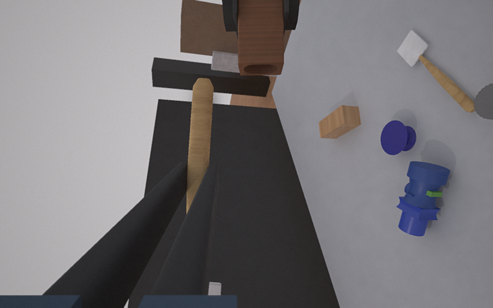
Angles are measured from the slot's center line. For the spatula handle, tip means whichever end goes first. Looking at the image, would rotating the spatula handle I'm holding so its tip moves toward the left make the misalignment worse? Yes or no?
No
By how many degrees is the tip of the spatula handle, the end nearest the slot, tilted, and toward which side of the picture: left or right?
3° to the right
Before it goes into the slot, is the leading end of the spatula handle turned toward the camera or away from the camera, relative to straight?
away
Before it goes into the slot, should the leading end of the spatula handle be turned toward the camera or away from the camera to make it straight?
toward
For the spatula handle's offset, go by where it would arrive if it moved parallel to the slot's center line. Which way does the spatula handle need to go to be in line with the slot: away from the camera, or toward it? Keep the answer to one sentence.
It needs to go toward the camera.
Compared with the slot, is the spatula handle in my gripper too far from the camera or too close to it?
It's too far from the camera.
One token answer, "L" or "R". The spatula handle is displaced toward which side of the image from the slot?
L
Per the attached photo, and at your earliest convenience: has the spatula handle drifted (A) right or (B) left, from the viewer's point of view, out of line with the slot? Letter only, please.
B
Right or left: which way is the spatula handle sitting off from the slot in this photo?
left
